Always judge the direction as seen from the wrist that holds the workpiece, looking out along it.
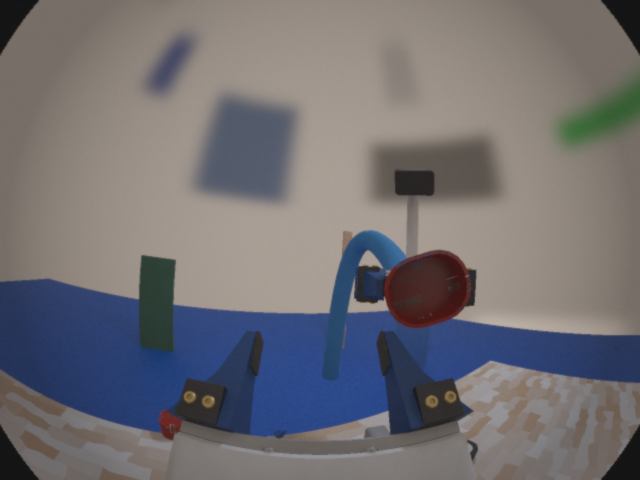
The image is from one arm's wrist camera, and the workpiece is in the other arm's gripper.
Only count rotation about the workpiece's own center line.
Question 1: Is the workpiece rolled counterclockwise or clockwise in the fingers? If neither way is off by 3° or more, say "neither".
Clockwise

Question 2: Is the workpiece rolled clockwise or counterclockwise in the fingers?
Clockwise
